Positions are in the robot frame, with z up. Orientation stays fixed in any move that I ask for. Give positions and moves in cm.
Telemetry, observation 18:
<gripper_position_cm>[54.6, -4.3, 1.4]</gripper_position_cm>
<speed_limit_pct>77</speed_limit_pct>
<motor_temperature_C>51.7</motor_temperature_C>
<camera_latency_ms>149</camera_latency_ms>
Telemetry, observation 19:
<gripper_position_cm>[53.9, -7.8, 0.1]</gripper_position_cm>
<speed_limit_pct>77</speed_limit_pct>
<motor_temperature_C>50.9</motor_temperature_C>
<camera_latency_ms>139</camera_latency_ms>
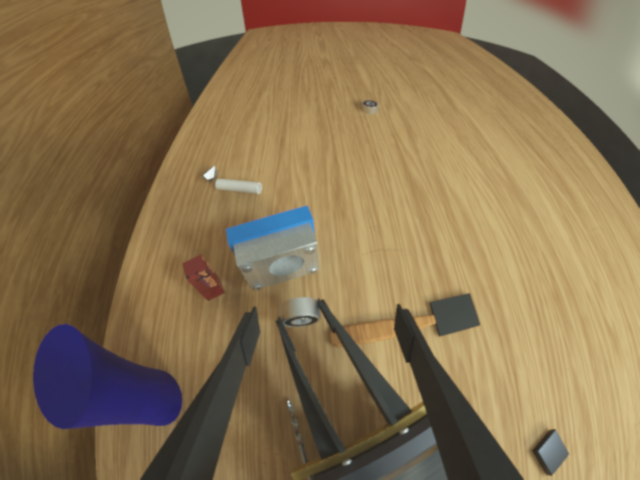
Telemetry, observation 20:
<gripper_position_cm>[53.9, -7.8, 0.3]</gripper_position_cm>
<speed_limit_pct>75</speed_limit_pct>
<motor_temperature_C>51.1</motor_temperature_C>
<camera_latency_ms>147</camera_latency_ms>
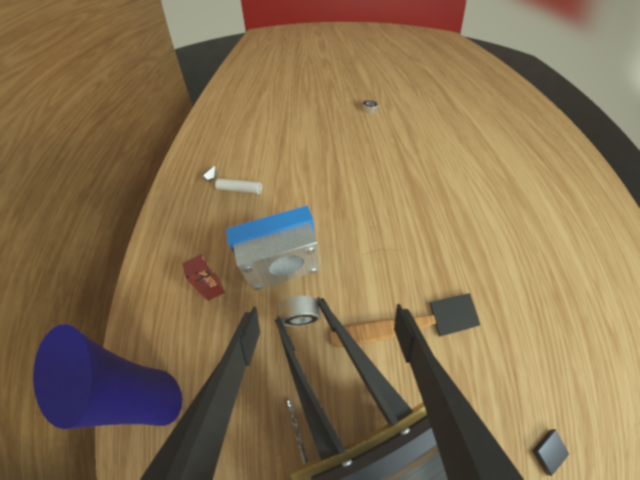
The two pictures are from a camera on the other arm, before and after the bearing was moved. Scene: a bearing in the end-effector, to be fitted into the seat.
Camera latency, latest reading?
147 ms
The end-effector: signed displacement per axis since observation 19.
[0.0, 0.0, 0.2]
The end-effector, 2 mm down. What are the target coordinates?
[53.9, -7.8, 0.1]
